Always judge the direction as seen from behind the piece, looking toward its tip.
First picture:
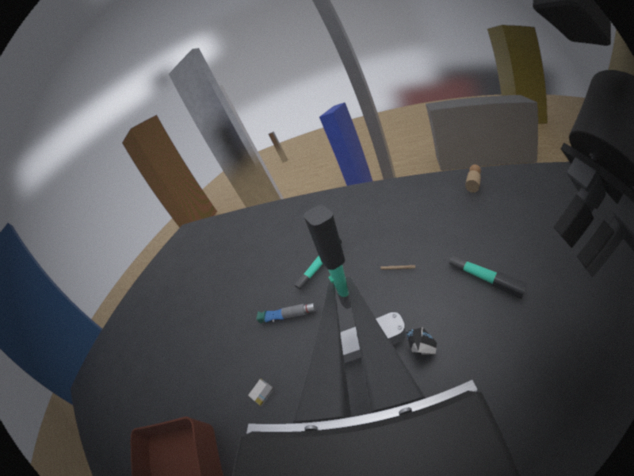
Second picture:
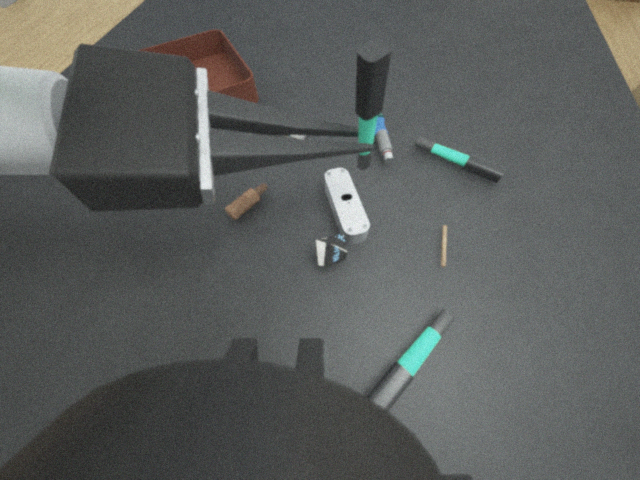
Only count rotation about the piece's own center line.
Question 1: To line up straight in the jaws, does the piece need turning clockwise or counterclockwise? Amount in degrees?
Clockwise, 24°
